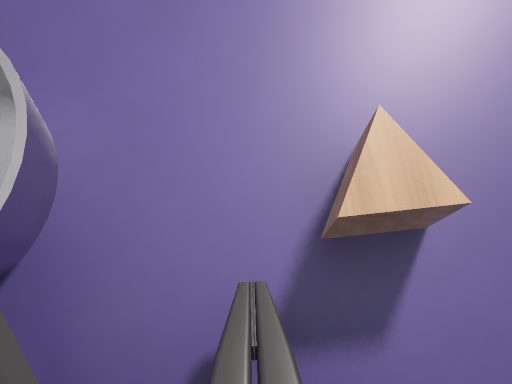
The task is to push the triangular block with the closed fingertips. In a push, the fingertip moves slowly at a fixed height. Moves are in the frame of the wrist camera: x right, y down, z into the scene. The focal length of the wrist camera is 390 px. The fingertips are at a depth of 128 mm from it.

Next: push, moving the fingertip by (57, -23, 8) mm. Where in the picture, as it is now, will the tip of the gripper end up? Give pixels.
(415, 217)

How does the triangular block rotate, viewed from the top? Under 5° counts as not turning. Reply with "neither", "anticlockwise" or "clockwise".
anticlockwise
